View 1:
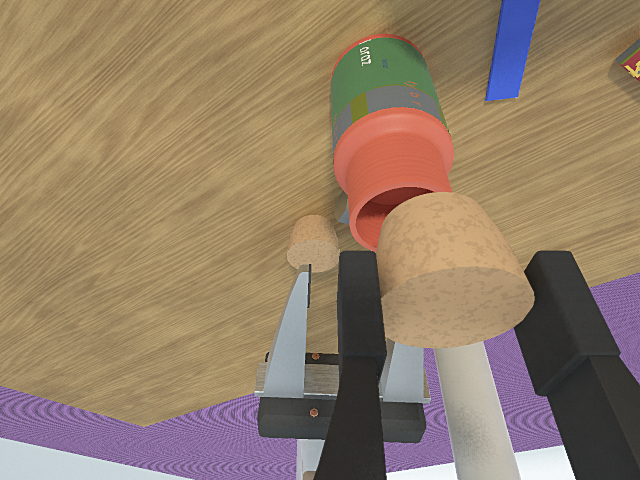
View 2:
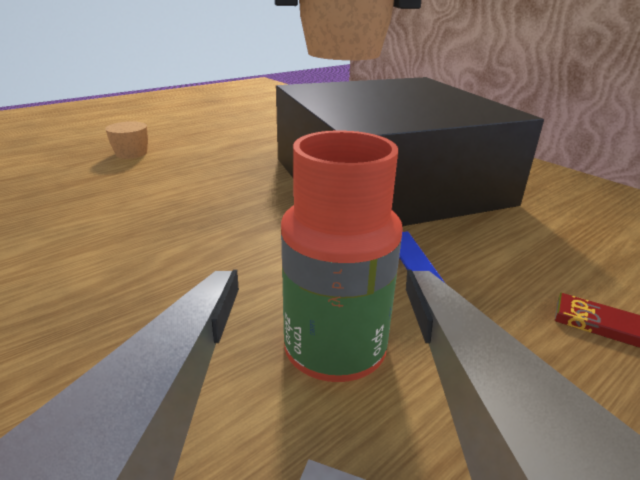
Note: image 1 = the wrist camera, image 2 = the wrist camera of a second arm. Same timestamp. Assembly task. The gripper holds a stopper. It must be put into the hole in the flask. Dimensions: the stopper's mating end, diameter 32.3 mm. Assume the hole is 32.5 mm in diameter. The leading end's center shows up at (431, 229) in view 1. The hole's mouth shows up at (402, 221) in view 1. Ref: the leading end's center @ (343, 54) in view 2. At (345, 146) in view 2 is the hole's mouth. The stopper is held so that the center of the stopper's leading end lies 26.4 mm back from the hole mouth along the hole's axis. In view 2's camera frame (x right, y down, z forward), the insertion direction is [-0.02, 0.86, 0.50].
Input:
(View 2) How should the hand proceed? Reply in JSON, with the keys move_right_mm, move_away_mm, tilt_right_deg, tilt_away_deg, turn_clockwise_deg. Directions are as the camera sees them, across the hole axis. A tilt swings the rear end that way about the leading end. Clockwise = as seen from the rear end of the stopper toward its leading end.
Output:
{"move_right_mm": 2.2, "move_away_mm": -25.5, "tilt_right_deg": 0, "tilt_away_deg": 0, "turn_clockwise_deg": 0}
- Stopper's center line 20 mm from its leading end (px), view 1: (447, 295)
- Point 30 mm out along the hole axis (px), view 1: (415, 295)
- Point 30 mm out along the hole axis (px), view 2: (350, 54)
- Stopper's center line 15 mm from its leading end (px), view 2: (345, 9)
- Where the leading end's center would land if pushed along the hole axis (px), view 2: (340, 125)
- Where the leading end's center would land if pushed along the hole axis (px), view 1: (416, 163)

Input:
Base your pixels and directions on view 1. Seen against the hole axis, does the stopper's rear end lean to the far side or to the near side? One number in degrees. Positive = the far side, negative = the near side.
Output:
0

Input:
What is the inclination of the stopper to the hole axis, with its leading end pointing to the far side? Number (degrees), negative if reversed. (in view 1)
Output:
0
